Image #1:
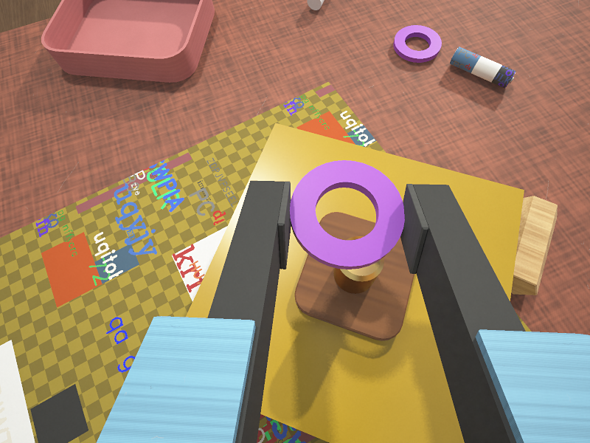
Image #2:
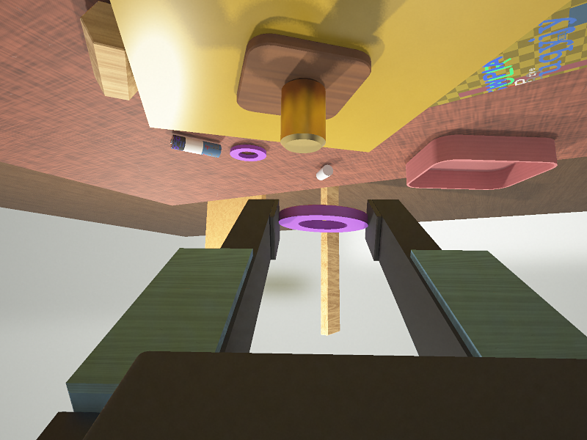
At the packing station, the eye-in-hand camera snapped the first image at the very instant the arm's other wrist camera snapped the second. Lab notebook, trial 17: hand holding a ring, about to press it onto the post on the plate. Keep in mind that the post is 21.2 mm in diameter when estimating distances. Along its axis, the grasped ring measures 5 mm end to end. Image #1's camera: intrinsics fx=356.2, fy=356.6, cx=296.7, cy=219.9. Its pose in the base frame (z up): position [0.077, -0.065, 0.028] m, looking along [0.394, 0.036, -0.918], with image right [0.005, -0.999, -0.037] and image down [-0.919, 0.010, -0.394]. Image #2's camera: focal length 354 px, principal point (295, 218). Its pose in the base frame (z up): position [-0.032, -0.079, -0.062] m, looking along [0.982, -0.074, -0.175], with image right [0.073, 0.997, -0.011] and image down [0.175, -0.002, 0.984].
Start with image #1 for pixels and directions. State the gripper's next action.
Tilt the ring's tail end 3° to the left, pivoting on its leading end. Shift the ring 11 mm to the right and 3 mm nearer to the camera. Then guide it straight on.
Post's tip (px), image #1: (361, 256)
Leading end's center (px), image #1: (345, 215)
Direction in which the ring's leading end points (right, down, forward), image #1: [0.00, 0.37, 0.93]
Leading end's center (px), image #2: (323, 215)
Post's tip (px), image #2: (303, 146)
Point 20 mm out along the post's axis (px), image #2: (302, 188)
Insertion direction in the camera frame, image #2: [0.01, -0.98, 0.18]
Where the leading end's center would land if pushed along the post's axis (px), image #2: (322, 151)
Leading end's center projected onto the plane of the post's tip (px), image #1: (339, 243)
